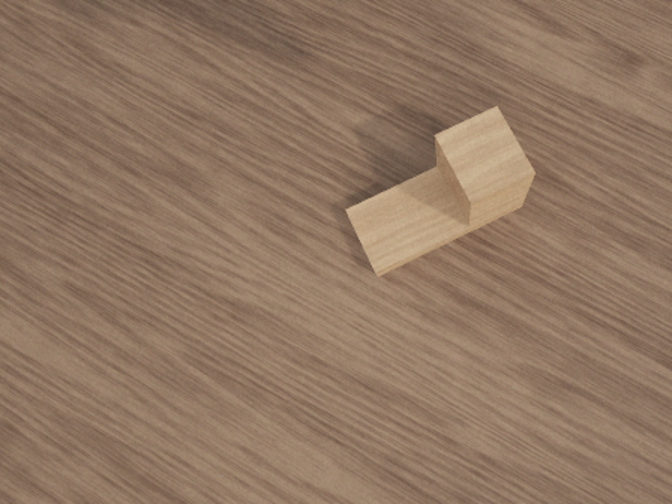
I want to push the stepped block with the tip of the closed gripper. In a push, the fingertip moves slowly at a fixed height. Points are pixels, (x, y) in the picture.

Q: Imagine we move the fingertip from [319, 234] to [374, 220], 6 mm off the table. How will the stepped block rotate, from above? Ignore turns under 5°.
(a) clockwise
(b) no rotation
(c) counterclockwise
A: b

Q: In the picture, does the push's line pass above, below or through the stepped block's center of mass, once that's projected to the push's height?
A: Through it

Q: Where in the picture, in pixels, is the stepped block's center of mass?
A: [460, 187]

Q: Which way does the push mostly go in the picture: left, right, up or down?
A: right
